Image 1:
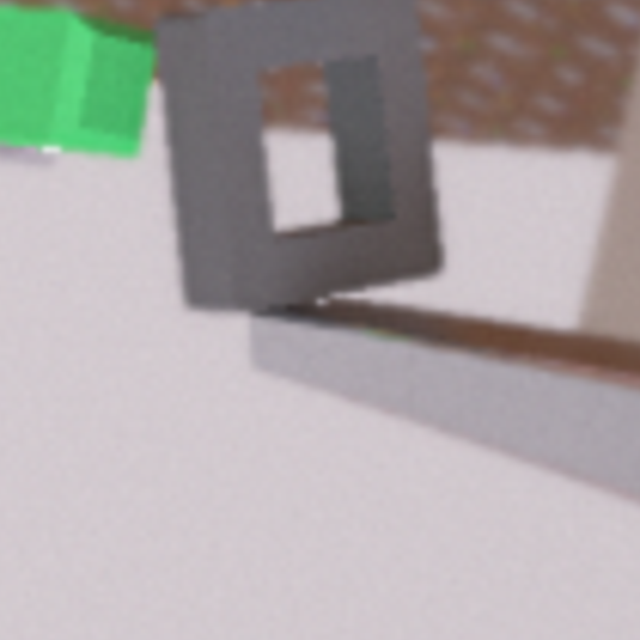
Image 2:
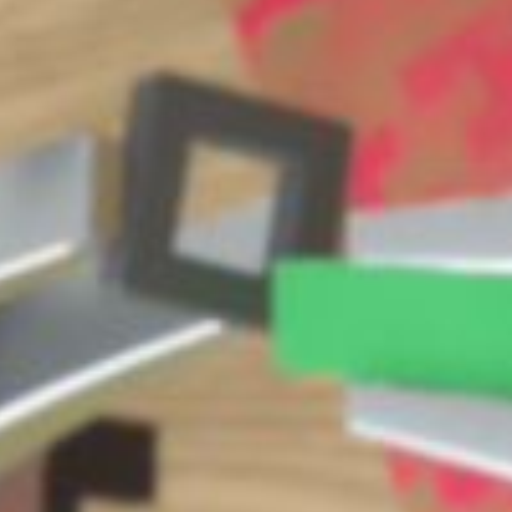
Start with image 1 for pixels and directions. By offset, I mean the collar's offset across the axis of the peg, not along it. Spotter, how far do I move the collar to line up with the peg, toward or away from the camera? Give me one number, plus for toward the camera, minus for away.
+7.1 mm

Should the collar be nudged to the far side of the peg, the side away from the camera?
No

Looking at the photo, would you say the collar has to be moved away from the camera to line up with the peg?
No

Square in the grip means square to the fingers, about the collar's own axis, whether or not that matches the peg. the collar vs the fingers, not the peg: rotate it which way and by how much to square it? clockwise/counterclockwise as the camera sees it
clockwise, 4°

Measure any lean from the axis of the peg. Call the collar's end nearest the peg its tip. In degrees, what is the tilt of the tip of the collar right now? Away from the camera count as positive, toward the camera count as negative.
+6°

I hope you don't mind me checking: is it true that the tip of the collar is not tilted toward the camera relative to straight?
Yes

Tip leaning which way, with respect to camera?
Away from the camera.

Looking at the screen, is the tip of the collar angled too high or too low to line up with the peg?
Too low

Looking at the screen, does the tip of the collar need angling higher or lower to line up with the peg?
Higher

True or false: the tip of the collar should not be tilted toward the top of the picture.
False

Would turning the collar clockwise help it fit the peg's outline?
Yes.

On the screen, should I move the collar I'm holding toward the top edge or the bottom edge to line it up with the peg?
top

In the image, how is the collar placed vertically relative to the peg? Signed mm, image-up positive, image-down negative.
-2.4 mm

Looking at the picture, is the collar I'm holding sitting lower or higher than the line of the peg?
lower
